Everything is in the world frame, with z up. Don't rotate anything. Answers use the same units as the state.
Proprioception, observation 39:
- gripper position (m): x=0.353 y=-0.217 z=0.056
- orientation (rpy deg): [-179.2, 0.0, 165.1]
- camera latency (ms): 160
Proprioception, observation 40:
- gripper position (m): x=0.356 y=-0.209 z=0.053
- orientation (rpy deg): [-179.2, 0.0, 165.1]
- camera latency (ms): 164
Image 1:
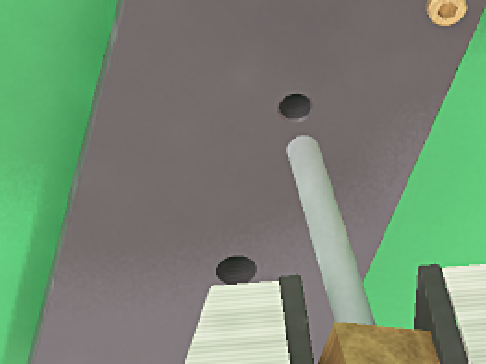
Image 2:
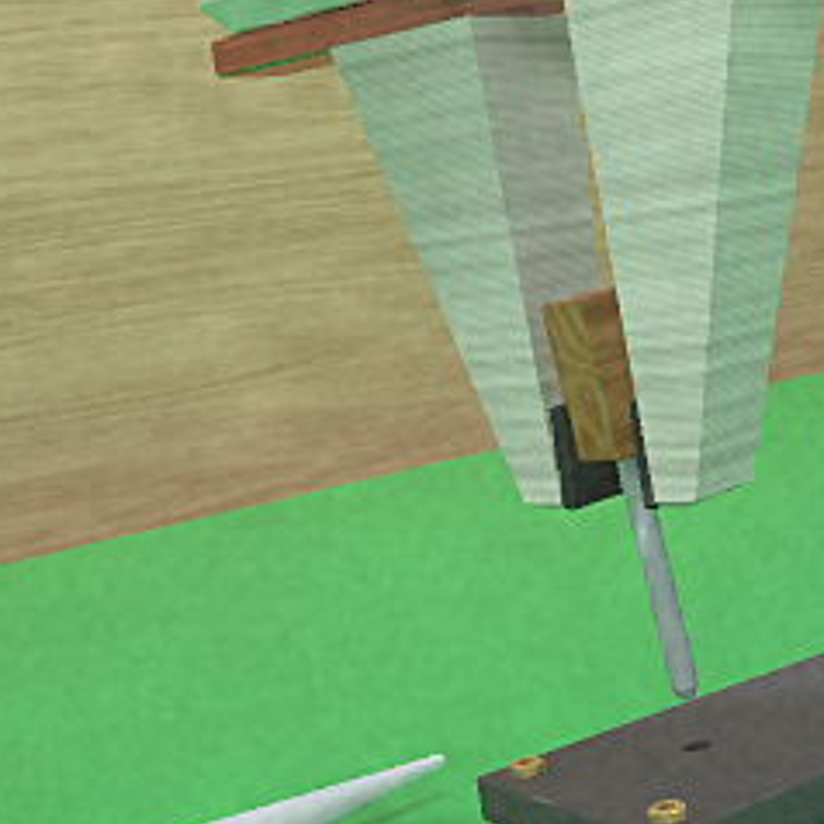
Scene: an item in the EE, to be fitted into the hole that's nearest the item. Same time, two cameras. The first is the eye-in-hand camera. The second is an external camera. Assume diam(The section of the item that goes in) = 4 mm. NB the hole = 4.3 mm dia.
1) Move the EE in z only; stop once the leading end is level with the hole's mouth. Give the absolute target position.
x=0.356 y=-0.209 z=0.046
